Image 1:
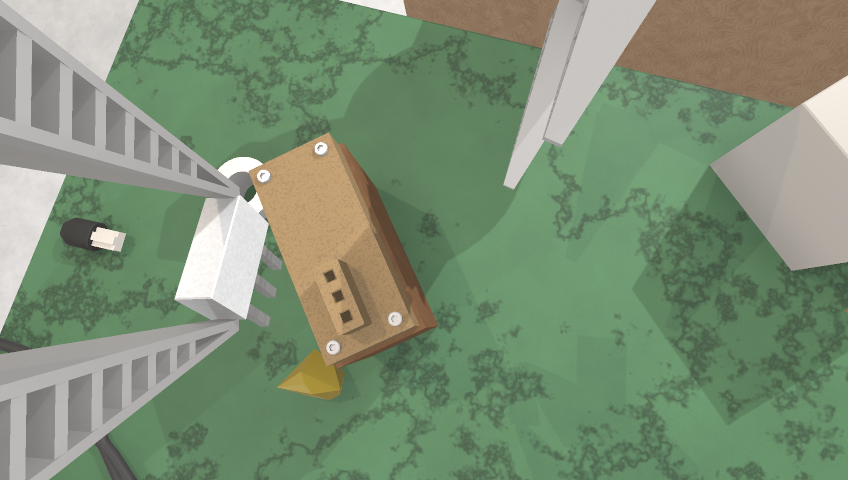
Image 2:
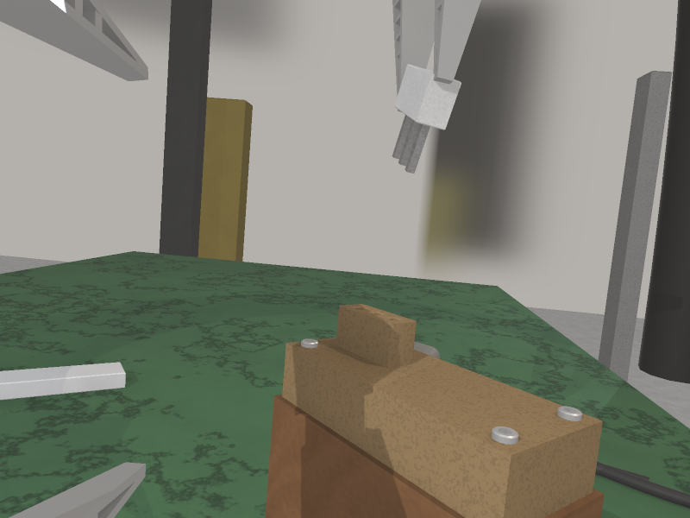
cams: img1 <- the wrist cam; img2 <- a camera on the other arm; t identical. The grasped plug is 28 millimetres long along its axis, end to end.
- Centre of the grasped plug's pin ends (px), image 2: (402, 164)
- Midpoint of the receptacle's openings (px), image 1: (337, 296)

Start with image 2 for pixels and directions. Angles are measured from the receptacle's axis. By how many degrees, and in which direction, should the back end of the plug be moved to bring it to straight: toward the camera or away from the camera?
16°, away from the camera
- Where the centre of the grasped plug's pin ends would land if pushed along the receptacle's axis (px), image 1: (325, 300)

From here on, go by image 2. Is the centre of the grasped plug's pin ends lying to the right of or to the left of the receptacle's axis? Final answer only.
Right

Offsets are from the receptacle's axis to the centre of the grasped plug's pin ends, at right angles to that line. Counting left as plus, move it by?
3.9 mm

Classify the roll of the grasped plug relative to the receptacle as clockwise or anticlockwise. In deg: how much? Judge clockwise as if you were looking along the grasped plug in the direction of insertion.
Clockwise, 25°

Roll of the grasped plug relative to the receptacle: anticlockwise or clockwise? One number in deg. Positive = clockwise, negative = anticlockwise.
+25

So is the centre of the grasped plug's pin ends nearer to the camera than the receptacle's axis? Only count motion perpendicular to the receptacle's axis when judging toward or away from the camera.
No
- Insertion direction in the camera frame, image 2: [-0.08, 0.99, 0.10]
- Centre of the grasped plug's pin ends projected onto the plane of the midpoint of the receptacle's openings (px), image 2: (388, 312)
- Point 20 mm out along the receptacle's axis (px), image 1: (320, 293)
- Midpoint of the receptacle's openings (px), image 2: (376, 313)
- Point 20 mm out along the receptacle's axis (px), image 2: (382, 250)

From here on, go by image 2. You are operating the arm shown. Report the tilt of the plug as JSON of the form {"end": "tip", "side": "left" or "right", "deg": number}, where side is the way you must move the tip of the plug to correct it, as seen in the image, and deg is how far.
{"end": "tip", "side": "right", "deg": 13}

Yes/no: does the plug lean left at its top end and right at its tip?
no

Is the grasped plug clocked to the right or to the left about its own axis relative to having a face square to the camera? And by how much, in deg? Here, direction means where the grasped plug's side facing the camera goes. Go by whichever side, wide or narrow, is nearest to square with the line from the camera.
Right, 19°
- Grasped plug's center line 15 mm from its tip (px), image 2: (418, 117)
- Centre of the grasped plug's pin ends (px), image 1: (271, 293)

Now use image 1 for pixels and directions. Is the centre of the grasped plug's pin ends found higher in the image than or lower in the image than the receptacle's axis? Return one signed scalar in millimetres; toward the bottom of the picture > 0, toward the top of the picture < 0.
+2.1

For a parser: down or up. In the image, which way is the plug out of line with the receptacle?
down

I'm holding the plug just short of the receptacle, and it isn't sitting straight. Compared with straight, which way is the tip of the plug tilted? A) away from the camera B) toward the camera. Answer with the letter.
B

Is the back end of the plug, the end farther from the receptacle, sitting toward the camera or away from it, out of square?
Away from it
